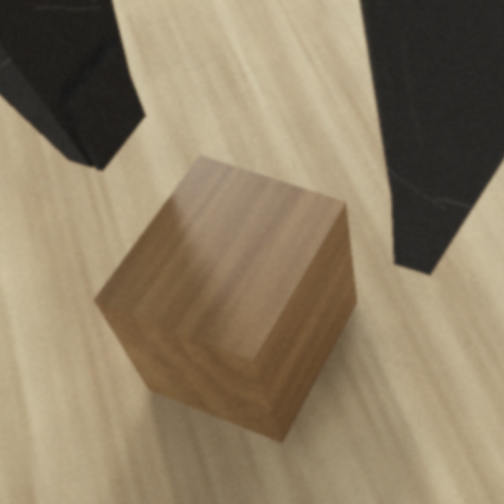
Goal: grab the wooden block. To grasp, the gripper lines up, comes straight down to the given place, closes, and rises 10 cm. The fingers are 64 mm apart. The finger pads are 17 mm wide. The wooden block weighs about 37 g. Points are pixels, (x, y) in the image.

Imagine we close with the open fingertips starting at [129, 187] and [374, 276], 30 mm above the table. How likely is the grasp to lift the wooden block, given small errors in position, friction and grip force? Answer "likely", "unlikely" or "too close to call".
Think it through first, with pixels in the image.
Way in: clear.
The fingers overlap it by 10 mm from their tips.
Width at the pads: 36 mm
Once gripped, the pads press on it head-on.
Weight: about 37 g
Center of mass: [241, 301], 13 mm horizontally from the middle of where it's gripped
The pads can hold that.
Answer: likely
